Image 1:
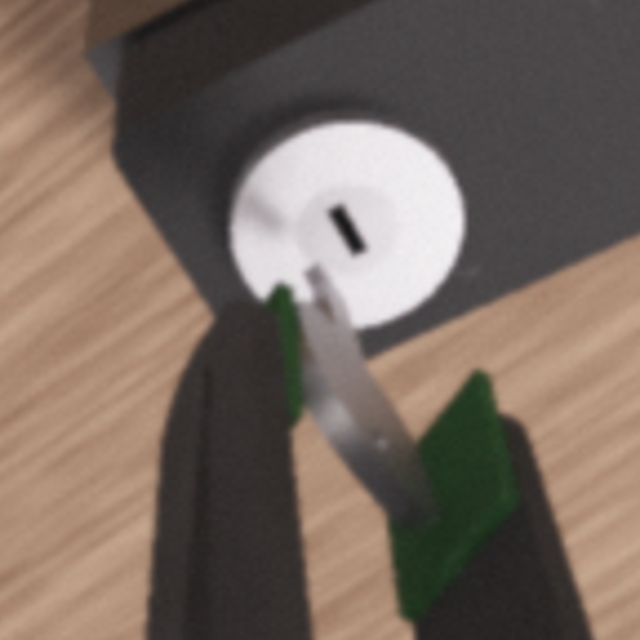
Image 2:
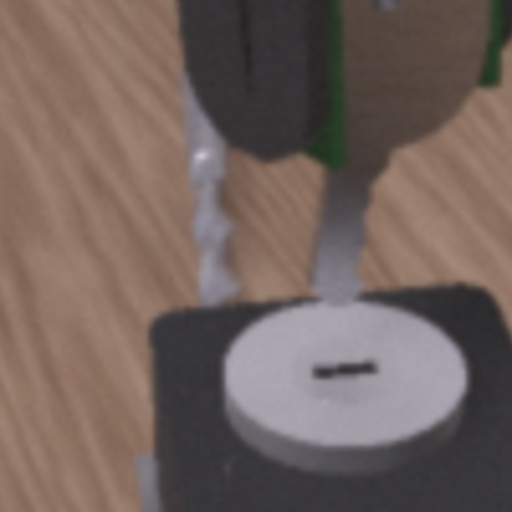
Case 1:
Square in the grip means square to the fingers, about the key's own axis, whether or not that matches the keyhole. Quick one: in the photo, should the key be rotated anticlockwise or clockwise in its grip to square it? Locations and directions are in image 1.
It should be rotated anticlockwise in its grip.
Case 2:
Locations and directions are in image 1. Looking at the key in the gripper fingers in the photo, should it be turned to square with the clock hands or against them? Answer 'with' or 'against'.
against
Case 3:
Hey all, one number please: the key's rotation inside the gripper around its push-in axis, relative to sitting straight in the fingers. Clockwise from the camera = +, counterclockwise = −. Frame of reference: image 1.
26°
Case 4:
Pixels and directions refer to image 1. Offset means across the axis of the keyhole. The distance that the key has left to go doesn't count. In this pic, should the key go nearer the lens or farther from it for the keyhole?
Nearer
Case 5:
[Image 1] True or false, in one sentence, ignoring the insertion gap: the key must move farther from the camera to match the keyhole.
False, it must not move farther from the camera.
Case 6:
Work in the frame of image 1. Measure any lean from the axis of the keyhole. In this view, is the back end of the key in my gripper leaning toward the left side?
No
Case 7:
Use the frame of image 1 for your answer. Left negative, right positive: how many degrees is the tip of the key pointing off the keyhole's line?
-3°
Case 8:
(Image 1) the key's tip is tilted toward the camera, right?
no
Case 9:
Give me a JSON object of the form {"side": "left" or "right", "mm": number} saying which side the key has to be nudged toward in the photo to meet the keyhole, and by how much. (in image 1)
{"side": "right", "mm": 4.8}
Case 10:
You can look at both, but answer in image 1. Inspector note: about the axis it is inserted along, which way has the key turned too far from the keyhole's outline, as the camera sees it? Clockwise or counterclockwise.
counterclockwise
